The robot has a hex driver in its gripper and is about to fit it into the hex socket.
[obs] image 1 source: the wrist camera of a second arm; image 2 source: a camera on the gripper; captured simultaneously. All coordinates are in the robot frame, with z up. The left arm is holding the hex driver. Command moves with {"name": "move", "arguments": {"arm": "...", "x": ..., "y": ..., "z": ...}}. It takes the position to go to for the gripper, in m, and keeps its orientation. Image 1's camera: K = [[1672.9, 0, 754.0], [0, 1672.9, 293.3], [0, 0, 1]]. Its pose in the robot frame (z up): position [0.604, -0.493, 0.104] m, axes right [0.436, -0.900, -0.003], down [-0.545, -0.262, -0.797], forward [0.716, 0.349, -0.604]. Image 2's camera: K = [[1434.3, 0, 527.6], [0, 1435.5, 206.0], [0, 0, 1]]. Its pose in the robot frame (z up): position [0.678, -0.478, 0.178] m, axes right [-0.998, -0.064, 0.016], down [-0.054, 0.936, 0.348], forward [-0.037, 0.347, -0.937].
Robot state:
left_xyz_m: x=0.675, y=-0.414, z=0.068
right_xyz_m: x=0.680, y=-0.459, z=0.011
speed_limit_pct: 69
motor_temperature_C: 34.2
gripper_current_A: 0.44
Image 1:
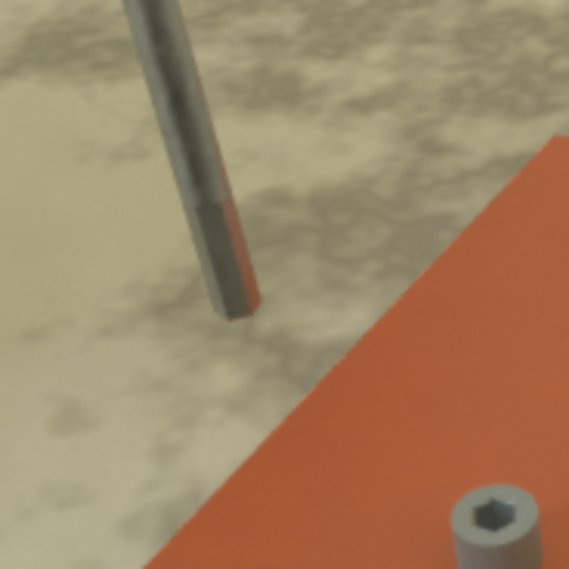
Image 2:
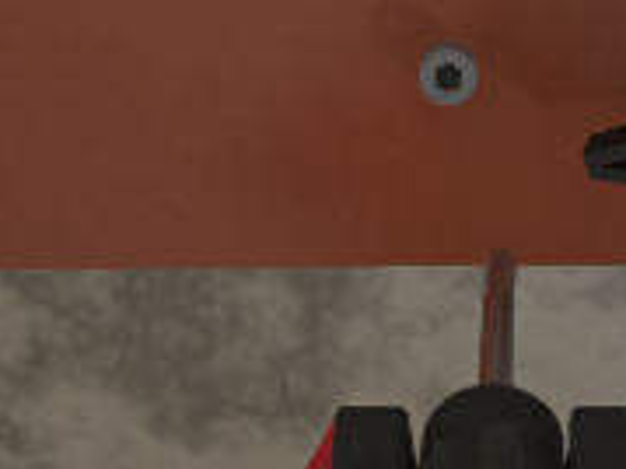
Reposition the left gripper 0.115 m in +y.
{"name": "move", "arguments": {"arm": "left", "x": 0.675, "y": -0.299, "z": 0.068}}
